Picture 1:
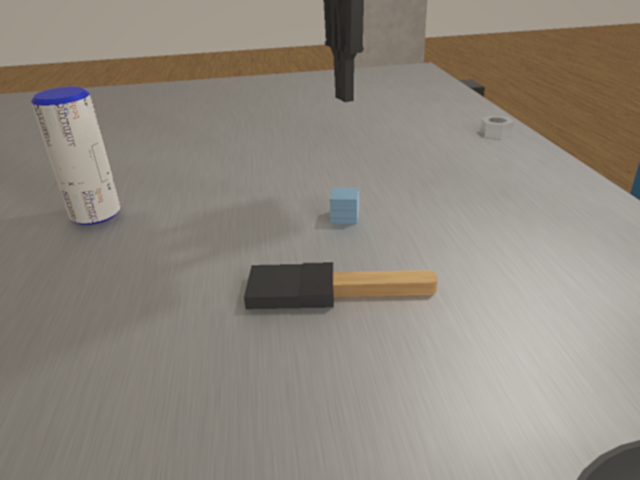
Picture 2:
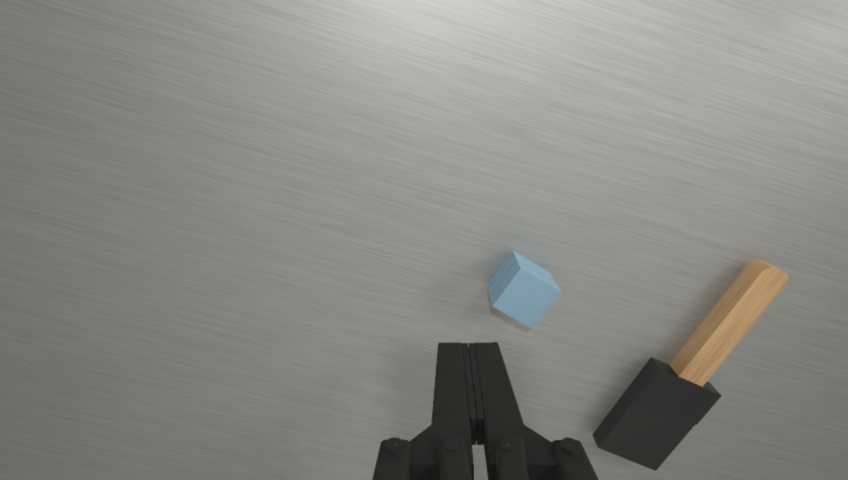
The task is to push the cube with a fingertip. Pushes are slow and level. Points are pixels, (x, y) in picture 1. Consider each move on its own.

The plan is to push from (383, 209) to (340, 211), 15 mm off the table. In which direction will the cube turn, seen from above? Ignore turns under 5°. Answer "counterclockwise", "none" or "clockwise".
clockwise

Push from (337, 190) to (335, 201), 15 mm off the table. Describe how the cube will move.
It slides, and turns counterclockwise by about 40° (seen from above).

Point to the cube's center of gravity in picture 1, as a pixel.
(344, 205)

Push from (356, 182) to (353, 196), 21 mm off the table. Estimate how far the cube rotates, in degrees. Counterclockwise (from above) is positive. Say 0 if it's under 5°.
-44

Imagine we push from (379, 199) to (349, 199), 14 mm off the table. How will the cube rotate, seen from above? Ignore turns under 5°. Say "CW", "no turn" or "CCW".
CCW

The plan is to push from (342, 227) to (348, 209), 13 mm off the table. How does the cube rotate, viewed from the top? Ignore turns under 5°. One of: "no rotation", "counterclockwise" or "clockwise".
counterclockwise

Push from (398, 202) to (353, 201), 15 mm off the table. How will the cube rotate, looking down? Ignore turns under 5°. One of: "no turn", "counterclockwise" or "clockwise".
counterclockwise

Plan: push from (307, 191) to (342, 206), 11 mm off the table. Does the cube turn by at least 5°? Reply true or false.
true
